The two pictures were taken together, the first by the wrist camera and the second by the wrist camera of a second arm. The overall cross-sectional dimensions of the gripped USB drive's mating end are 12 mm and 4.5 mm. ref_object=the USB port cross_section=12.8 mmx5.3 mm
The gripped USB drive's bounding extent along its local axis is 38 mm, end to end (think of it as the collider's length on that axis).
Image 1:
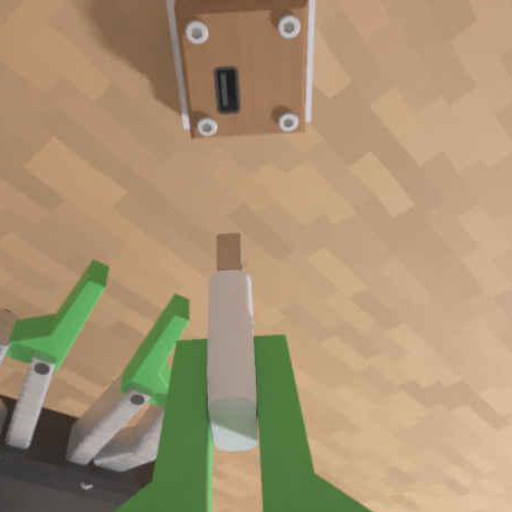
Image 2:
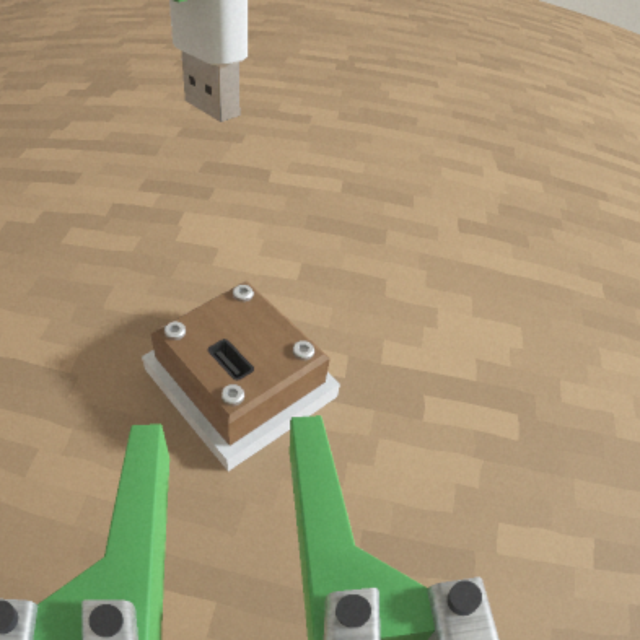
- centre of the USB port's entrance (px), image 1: (227, 91)
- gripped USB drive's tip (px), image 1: (230, 255)
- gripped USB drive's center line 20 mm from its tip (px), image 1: (232, 333)
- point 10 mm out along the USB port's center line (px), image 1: (227, 108)
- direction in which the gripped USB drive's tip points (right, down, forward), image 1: [-0.03, -0.73, 0.69]
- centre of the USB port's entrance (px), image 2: (230, 359)
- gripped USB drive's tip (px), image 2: (211, 108)
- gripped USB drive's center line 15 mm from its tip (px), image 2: (208, 35)
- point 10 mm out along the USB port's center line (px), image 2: (229, 336)
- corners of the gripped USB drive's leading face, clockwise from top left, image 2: (184, 101), (203, 94), (240, 116), (220, 123)
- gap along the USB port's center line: 74.5 mm
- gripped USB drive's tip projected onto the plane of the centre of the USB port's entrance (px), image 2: (224, 351)
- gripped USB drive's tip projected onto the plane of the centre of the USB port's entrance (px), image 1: (227, 80)
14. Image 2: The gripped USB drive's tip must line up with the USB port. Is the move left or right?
right
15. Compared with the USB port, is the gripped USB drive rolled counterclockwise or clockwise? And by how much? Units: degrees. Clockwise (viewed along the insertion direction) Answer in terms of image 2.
0 deg
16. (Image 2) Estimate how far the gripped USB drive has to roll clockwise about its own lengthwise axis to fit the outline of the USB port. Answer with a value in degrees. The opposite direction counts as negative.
0
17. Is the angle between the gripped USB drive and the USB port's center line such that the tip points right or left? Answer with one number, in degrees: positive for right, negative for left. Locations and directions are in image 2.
0
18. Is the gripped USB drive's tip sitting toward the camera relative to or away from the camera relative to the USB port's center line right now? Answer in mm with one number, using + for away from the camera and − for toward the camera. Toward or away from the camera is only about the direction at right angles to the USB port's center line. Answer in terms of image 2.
2.7
